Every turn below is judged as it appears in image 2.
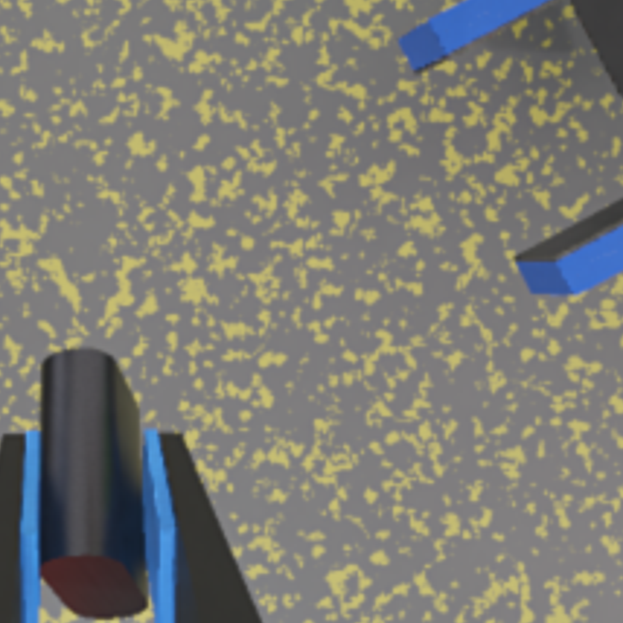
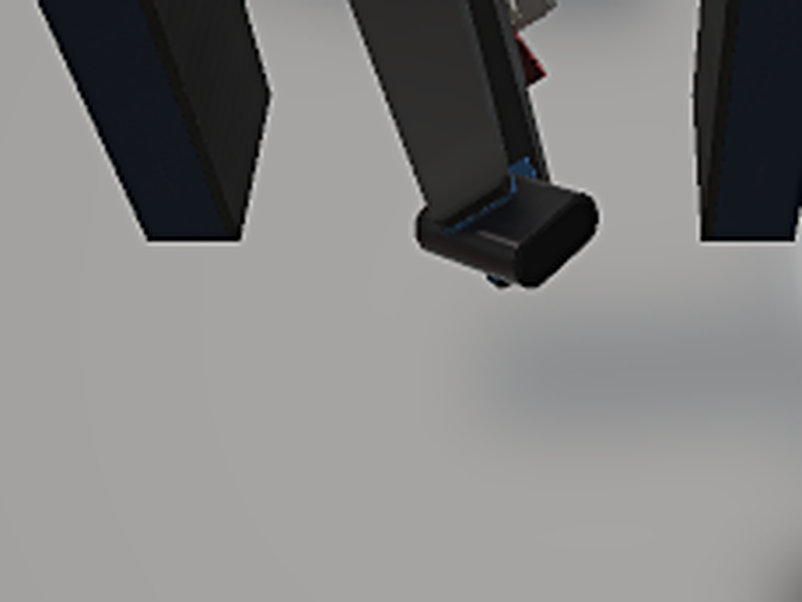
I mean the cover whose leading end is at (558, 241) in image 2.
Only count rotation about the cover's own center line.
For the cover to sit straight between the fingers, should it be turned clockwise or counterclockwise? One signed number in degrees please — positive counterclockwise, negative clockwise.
17
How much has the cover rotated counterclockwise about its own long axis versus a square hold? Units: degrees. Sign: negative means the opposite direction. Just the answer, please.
-17
